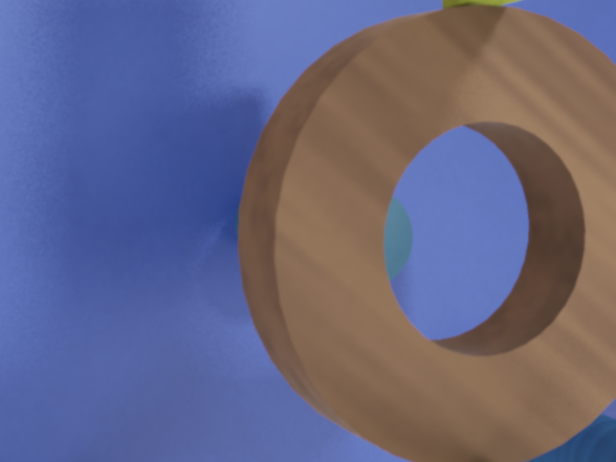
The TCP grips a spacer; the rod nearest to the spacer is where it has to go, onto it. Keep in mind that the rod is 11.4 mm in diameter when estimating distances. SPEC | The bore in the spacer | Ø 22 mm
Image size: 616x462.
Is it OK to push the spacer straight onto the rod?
No. Tilt the spacer's tail end 6.5 deg closer to the camera, pivoting on its leading end. Then push it straight on.
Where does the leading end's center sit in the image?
(436, 231)
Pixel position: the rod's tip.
(365, 237)
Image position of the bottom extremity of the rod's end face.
(358, 288)
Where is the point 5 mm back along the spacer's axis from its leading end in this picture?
(466, 235)
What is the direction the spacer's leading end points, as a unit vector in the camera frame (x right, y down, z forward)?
[-0.29, -0.03, 0.96]
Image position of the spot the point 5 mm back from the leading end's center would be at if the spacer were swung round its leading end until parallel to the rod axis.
(461, 234)
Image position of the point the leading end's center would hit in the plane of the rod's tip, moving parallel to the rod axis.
(385, 224)
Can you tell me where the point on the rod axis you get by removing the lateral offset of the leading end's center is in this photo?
(414, 245)
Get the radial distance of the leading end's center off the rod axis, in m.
0.0028 m
